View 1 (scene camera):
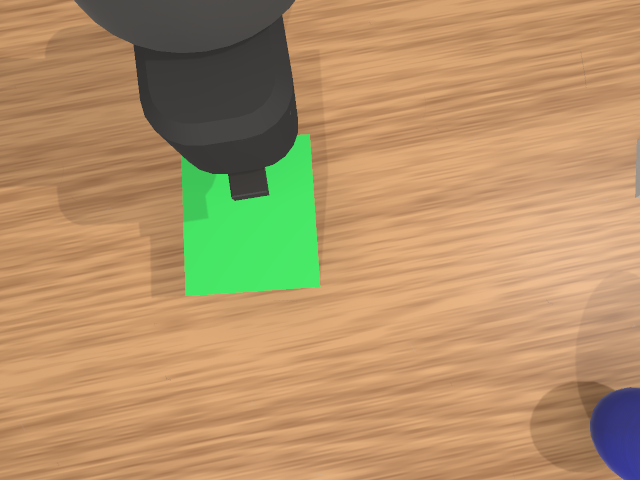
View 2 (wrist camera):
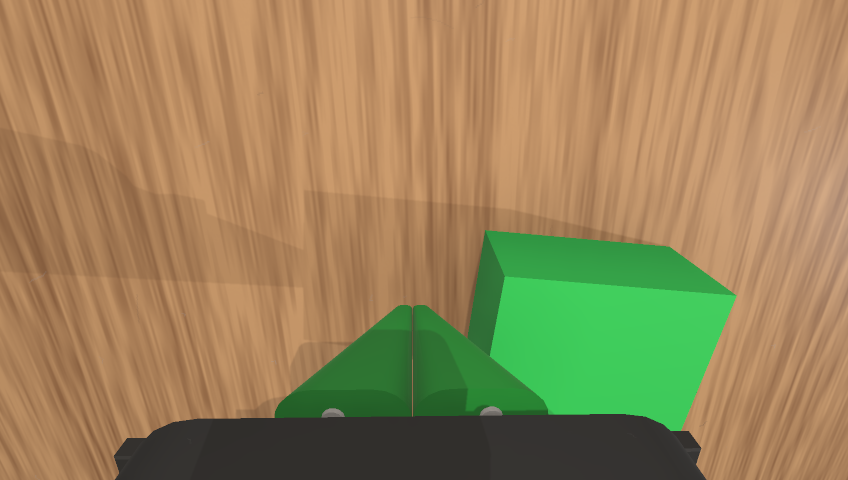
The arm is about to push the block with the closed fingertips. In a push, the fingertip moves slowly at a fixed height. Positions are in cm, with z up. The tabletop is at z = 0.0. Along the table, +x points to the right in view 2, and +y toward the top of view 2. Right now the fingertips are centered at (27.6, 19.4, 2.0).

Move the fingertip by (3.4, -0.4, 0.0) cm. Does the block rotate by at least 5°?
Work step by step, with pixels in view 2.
The push goes from (412, 317) to (504, 327).
In view 2, it goes mostly right.
The center of mass is at (577, 335).
The push's line passes through the center of mass.
Pushing right, through the center of mass, slides it with almost no turn.
Answer: No.

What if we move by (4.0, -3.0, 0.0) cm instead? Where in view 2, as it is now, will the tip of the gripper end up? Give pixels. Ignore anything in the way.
(514, 382)

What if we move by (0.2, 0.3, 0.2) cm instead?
(419, 313)

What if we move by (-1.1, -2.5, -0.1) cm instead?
(385, 373)

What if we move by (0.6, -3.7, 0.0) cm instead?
(427, 397)
